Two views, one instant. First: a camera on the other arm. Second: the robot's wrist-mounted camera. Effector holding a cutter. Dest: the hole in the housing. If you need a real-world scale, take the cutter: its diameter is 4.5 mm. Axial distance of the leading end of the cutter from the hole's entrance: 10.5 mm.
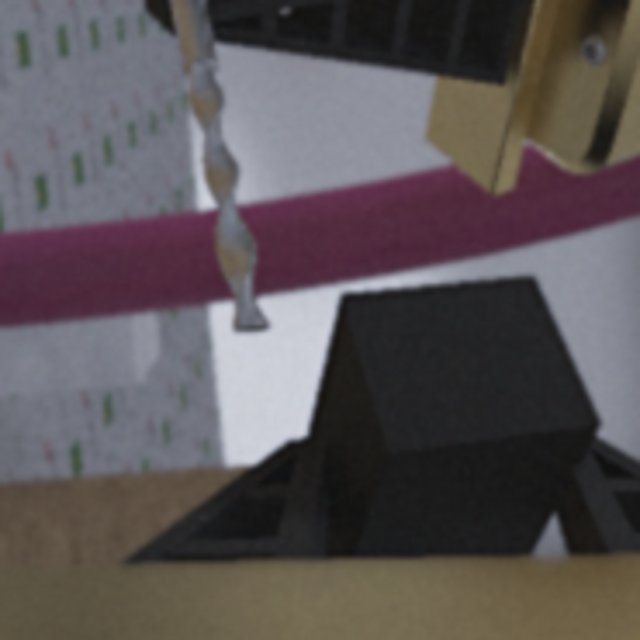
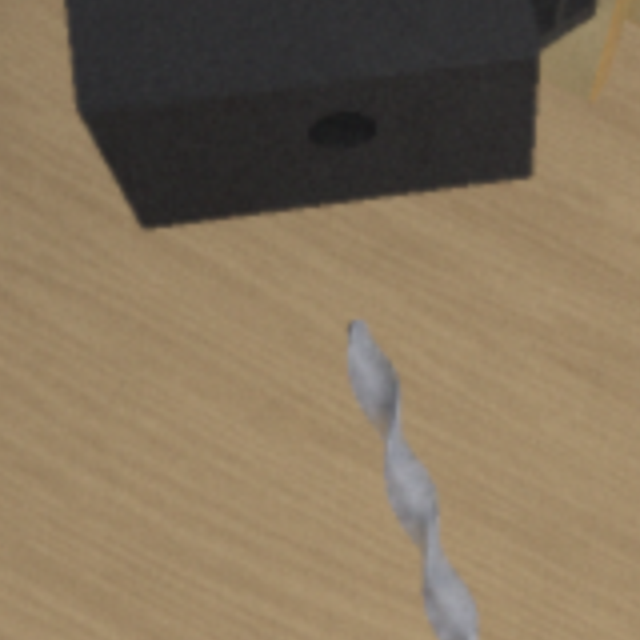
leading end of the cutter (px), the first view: (252, 329)
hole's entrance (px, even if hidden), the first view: (429, 378)
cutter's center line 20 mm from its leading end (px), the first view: (223, 183)
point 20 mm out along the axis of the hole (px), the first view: (382, 243)
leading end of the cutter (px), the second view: (357, 328)
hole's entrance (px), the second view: (343, 131)
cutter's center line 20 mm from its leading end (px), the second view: (422, 523)
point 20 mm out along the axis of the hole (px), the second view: (376, 353)
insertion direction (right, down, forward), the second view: [-0.16, -0.96, 0.21]
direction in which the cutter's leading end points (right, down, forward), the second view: [-0.32, -0.93, 0.19]
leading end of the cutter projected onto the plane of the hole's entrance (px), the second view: (342, 227)
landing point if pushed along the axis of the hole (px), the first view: (271, 408)

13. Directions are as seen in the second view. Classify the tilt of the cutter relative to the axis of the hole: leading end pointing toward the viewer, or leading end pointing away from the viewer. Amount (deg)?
0.0°

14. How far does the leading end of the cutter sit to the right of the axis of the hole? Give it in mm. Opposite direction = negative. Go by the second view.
-1

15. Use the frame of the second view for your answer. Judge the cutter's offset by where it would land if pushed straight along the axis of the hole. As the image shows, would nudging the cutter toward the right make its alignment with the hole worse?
No

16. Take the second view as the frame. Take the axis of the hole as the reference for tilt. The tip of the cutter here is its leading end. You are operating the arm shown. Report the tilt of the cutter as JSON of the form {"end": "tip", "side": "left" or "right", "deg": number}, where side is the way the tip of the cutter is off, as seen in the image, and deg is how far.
{"end": "tip", "side": "left", "deg": 9.5}

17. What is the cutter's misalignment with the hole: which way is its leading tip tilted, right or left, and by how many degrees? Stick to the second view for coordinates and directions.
Left, 9.5 degrees

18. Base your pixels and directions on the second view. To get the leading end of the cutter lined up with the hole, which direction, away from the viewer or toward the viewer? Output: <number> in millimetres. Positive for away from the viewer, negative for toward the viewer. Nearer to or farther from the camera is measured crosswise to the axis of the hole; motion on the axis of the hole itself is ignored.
-17

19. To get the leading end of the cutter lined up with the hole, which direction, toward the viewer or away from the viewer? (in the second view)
toward

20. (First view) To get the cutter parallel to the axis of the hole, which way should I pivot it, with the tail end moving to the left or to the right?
left

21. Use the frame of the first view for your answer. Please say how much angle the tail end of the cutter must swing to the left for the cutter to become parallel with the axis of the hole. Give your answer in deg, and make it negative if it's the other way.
2.7
